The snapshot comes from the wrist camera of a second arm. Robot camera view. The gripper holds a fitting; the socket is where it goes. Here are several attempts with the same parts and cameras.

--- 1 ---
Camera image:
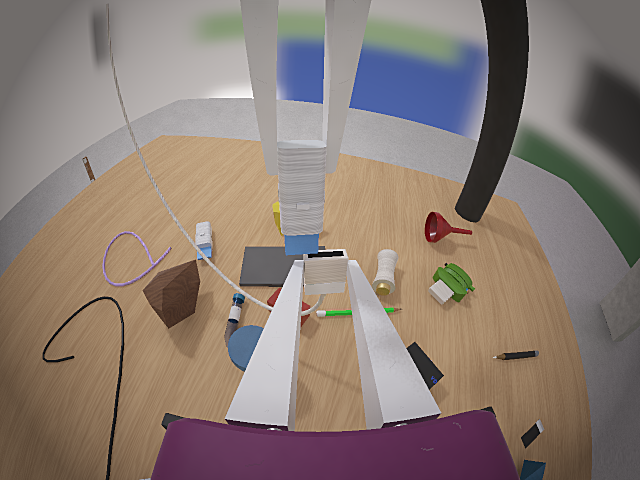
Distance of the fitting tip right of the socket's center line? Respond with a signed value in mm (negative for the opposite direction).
-15.9
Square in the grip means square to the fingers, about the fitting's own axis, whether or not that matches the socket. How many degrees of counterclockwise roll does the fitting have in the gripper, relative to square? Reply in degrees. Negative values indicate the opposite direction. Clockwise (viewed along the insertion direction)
0
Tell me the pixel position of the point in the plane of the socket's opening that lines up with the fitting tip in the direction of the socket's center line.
(301, 255)
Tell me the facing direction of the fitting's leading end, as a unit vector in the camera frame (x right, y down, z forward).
[-0.03, 0.82, 0.57]

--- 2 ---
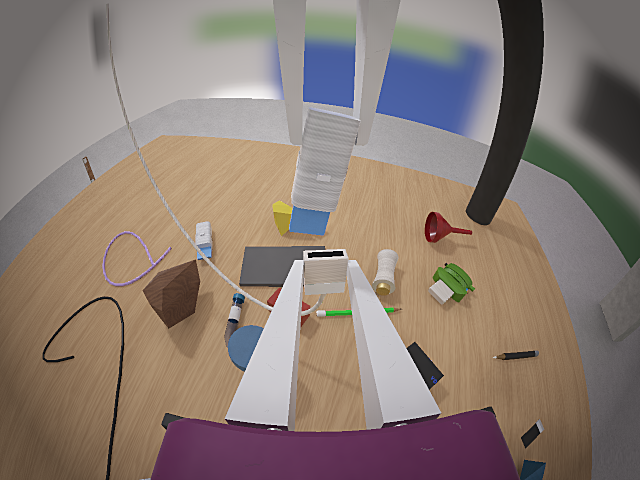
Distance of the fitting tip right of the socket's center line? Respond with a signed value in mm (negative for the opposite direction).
-12.6
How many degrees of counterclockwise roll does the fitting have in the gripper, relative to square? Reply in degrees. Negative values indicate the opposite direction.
0
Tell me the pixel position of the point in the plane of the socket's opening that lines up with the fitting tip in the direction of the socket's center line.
(306, 258)
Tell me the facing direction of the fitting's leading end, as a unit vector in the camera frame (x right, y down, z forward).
[-0.21, 0.81, 0.54]

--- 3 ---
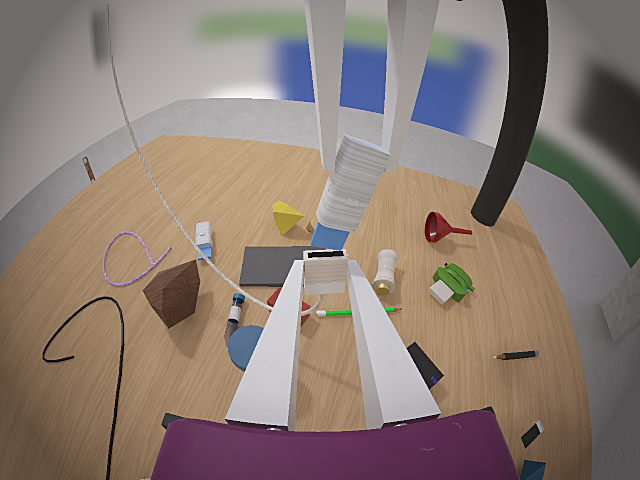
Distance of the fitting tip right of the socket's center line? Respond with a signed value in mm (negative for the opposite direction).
-0.3
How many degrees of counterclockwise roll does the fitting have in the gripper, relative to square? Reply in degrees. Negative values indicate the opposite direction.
1
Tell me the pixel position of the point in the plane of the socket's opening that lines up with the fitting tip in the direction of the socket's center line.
(325, 253)
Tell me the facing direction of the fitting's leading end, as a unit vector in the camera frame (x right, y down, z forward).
[-0.31, 0.79, 0.53]

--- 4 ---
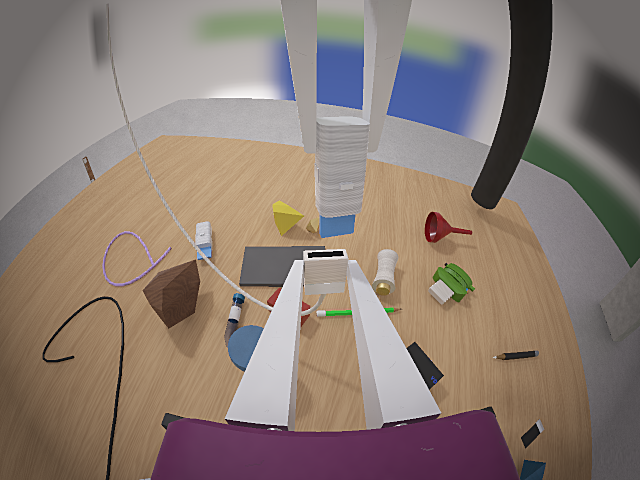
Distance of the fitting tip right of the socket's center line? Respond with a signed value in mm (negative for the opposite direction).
6.2
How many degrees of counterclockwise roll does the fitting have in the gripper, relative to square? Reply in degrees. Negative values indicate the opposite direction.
7
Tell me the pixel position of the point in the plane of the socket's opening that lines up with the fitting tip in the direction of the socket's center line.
(335, 254)
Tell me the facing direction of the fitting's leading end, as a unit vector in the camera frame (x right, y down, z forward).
[0.00, 0.77, 0.64]

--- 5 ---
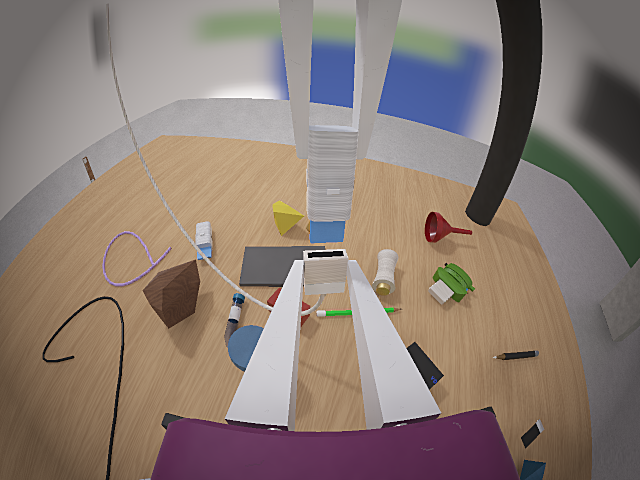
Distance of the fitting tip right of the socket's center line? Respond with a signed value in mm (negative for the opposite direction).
0.0
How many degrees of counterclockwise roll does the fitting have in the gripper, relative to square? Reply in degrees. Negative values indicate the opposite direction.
0
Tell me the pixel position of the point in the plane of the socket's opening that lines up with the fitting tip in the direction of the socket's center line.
(325, 254)
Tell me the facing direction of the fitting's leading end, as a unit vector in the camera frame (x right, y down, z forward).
[-0.03, 0.82, 0.57]

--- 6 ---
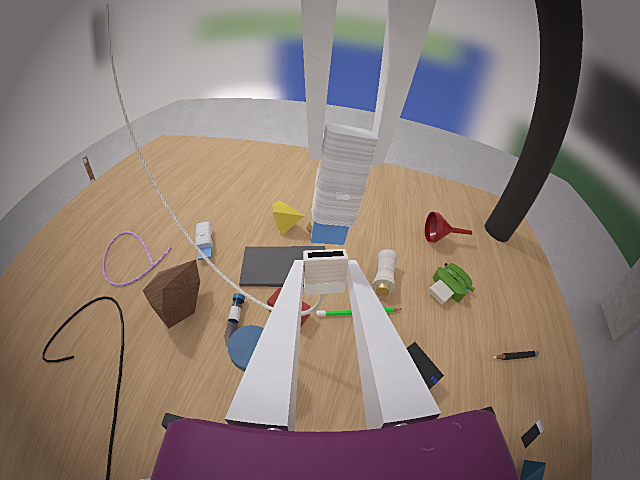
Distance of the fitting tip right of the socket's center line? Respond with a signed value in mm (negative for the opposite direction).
0.5
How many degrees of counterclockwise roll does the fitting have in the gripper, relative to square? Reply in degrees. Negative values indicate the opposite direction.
5
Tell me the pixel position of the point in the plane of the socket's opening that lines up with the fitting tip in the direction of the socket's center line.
(326, 257)
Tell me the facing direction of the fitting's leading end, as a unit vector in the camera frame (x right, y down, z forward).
[-0.15, 0.77, 0.62]

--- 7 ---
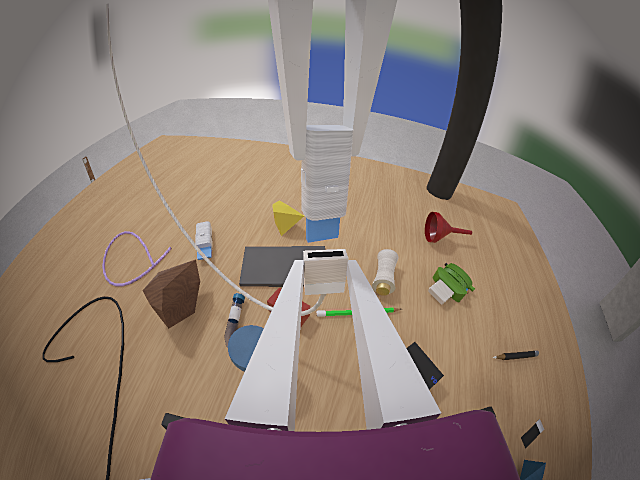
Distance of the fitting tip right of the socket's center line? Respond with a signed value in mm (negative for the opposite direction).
-2.8
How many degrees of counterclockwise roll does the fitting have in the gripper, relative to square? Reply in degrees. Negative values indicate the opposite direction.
0
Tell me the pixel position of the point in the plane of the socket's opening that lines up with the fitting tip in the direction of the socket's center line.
(321, 251)
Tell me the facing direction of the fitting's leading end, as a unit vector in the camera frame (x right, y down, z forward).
[-0.03, 0.82, 0.57]

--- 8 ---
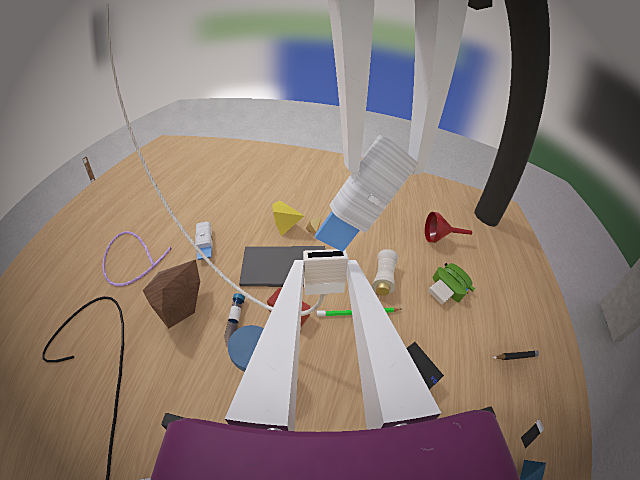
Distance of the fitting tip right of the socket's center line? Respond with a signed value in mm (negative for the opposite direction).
1.5
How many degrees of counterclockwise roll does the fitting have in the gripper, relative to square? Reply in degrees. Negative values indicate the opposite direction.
1
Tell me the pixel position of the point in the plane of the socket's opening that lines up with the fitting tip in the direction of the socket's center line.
(327, 259)
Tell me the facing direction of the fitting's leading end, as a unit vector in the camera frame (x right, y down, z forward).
[-0.55, 0.75, 0.36]
